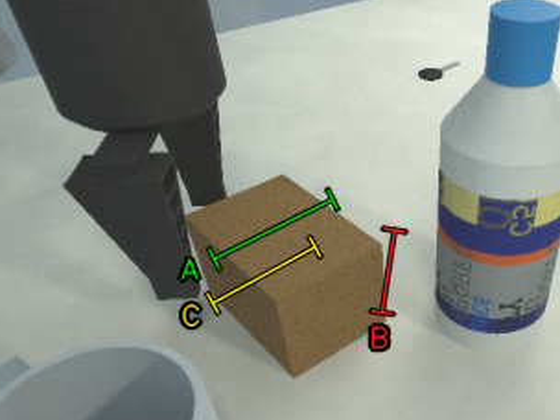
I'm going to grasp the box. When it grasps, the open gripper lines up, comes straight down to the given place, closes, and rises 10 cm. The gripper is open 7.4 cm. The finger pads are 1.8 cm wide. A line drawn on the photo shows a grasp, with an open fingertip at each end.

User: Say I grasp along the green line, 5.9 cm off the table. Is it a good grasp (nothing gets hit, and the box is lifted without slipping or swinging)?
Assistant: No.
